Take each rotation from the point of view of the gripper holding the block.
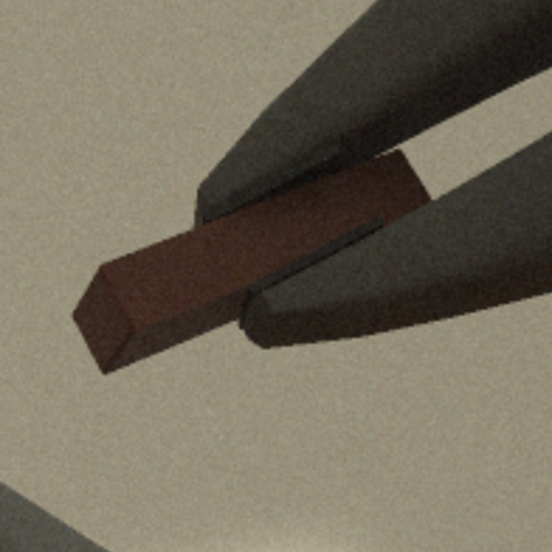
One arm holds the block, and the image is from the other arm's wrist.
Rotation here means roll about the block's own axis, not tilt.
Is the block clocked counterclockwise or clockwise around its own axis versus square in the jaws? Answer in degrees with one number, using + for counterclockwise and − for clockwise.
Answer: 0
